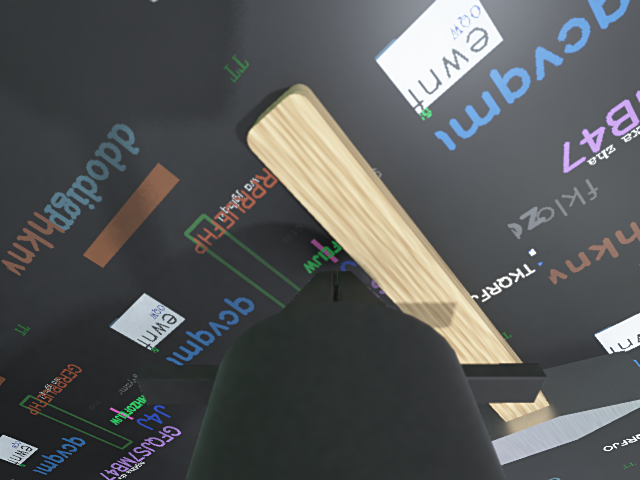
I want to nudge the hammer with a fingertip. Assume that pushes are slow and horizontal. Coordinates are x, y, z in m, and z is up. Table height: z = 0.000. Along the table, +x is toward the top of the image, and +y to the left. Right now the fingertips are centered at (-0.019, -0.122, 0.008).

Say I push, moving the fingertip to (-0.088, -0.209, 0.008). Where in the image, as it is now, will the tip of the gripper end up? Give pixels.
(488, 379)

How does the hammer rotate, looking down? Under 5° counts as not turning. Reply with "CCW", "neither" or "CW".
CW
